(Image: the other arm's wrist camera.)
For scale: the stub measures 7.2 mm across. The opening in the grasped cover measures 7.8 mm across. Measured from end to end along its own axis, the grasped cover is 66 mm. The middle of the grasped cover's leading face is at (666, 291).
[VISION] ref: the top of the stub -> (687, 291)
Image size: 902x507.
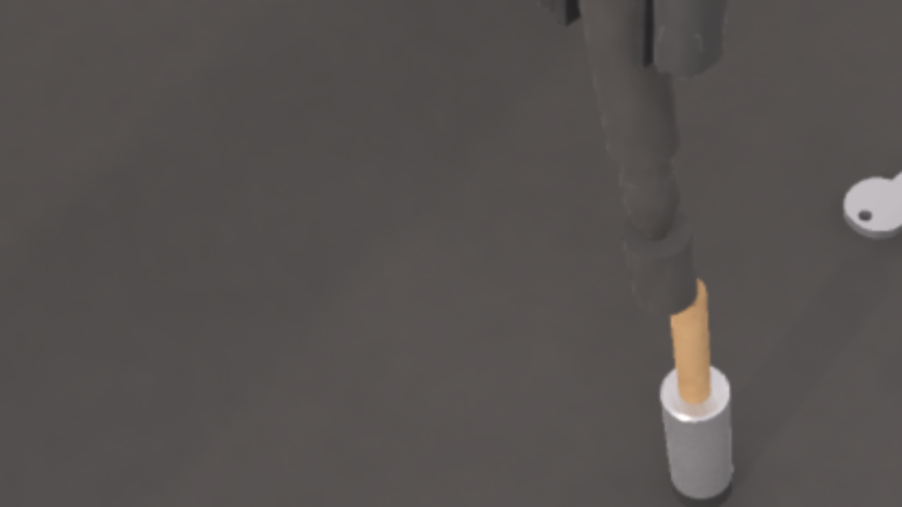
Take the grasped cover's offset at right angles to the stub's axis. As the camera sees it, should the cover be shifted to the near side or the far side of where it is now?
the far side
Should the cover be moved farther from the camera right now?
Yes
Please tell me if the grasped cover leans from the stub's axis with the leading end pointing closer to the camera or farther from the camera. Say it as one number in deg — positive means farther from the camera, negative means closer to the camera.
-1
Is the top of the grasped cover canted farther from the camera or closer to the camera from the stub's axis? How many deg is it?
Farther, 1 degree
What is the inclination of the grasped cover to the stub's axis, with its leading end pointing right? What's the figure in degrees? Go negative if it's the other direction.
+2
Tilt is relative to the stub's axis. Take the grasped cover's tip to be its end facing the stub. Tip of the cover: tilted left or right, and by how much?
Right by 2°
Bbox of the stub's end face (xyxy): [668, 276, 706, 307]
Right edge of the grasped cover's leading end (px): (698, 288)
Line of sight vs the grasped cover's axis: 40 degrees
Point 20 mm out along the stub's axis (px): (681, 217)
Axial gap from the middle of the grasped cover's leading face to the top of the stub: 1.7 mm
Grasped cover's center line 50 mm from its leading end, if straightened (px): (642, 73)
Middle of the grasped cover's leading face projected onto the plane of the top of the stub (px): (666, 297)
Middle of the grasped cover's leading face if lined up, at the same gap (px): (686, 285)
